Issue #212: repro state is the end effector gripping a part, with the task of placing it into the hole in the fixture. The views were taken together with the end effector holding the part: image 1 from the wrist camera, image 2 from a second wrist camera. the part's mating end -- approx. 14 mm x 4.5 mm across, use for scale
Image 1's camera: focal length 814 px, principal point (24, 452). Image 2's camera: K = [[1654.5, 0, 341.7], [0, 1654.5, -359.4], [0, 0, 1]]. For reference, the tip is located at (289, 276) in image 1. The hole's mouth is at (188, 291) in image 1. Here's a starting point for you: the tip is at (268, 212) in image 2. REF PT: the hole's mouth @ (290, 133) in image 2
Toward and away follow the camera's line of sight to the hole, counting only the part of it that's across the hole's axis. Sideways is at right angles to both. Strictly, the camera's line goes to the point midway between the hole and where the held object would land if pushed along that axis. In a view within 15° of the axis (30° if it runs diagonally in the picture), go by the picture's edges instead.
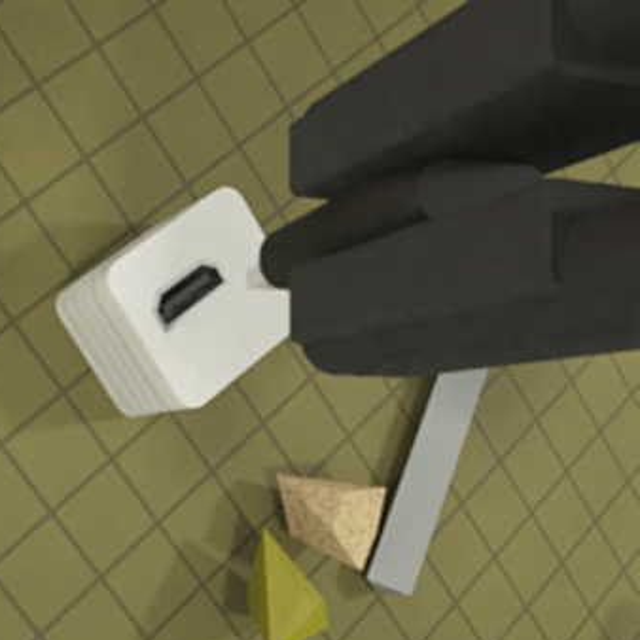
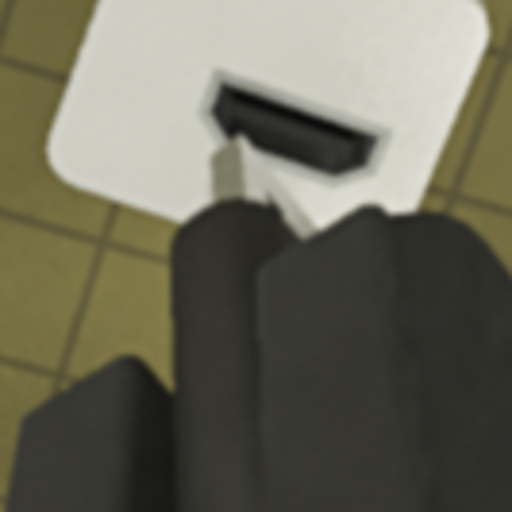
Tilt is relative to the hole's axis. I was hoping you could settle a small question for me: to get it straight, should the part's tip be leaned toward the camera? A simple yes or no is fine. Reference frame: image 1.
Yes
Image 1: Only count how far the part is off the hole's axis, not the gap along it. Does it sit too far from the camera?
Yes.
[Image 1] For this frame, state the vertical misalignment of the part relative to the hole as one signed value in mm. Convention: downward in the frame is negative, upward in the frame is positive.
-3.3 mm
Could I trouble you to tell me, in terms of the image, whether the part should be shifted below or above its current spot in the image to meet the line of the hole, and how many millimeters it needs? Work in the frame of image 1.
Above, 3.3 mm
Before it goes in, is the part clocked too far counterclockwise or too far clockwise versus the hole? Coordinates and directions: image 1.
clockwise
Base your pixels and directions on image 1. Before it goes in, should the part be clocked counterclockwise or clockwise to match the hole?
counterclockwise
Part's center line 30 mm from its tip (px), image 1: (423, 220)
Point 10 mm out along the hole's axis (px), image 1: (223, 277)
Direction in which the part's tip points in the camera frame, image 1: [-0.19, 0.00, 0.98]
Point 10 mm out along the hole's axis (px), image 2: (286, 195)
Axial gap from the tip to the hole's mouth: 2.05 cm
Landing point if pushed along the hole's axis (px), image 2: (280, 83)
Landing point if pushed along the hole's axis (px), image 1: (210, 304)
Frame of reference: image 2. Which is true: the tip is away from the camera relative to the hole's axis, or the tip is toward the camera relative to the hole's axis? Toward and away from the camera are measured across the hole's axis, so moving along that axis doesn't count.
Toward
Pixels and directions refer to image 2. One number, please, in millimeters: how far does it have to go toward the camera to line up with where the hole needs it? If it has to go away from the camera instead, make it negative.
-4.6 mm
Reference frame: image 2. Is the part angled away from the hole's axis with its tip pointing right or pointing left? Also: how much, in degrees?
Left, 8 deg
